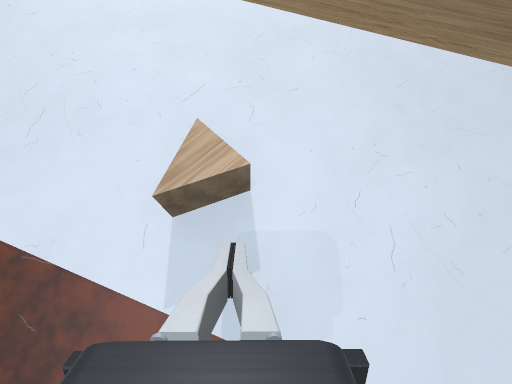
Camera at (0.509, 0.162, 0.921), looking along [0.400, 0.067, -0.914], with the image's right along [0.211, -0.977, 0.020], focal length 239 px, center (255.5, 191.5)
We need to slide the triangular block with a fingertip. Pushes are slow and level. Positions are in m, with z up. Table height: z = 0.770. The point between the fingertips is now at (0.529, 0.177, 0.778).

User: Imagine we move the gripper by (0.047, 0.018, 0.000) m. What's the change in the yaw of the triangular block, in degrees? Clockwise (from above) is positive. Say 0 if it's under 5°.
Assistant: -29
